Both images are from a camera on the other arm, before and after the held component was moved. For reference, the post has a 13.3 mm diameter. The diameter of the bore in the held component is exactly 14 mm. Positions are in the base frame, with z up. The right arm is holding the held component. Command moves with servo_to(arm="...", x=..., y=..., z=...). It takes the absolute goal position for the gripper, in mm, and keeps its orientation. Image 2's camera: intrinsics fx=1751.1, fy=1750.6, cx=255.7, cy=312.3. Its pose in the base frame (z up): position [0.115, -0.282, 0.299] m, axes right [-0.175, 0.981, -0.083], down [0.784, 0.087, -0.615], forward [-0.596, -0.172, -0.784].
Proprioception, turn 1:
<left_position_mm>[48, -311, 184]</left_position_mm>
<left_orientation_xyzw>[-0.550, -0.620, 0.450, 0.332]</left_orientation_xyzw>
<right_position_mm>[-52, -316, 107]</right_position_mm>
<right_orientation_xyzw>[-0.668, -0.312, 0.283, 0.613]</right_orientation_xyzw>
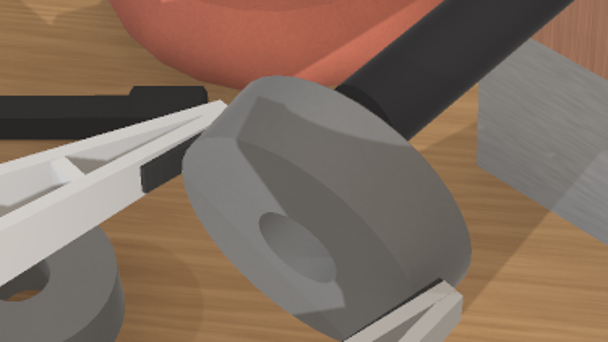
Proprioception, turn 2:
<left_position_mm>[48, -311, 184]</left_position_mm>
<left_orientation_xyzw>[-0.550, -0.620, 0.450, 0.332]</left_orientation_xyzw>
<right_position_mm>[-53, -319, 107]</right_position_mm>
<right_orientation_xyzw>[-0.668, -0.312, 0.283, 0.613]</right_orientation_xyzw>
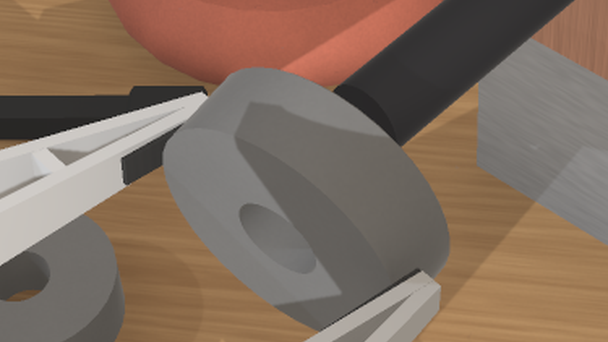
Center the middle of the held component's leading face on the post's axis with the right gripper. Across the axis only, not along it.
servo_to(arm="right", x=-55, y=-322, z=108)
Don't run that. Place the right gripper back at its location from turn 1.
servo_to(arm="right", x=-52, y=-316, z=107)
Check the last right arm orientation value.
[-0.668, -0.312, 0.283, 0.613]
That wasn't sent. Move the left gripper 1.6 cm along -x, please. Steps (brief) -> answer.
Now at [48, -311, 184]
Move by [-16, 0, 0]
x: 48 - 16 = 32
y: -311 + 0 = -311
z: 184 + 0 = 184
Answer: servo_to(arm="left", x=32, y=-311, z=184)
